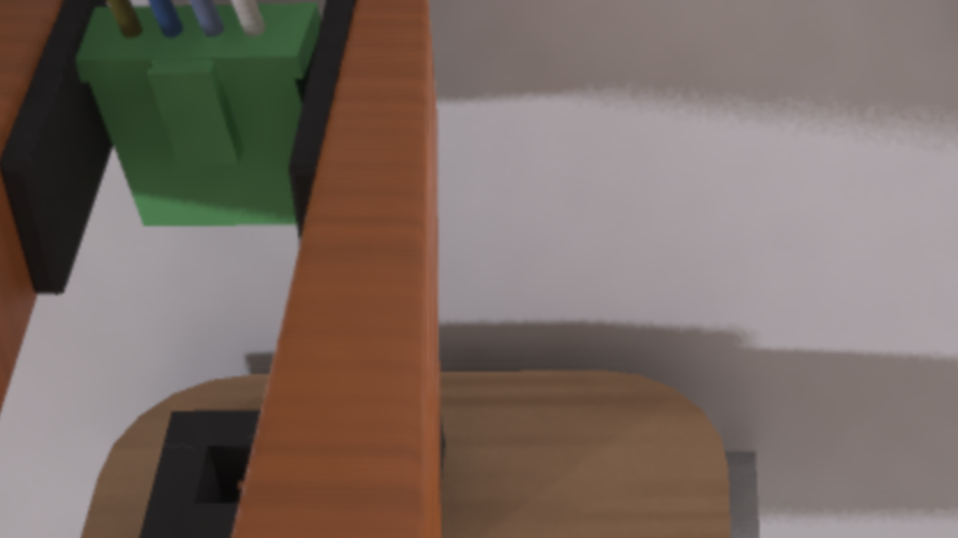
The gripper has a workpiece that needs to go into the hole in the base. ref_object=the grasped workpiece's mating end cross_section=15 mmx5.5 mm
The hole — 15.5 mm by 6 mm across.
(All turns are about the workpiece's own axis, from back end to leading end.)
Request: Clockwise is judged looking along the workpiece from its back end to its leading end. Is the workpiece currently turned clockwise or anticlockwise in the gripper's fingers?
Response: Clockwise

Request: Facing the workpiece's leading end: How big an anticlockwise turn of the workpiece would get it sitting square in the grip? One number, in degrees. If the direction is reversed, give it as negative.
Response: -5

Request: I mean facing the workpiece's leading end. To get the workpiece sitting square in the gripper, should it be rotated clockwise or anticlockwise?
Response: Clockwise

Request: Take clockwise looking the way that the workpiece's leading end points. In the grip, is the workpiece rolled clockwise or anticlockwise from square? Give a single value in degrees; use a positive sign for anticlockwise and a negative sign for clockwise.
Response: -5
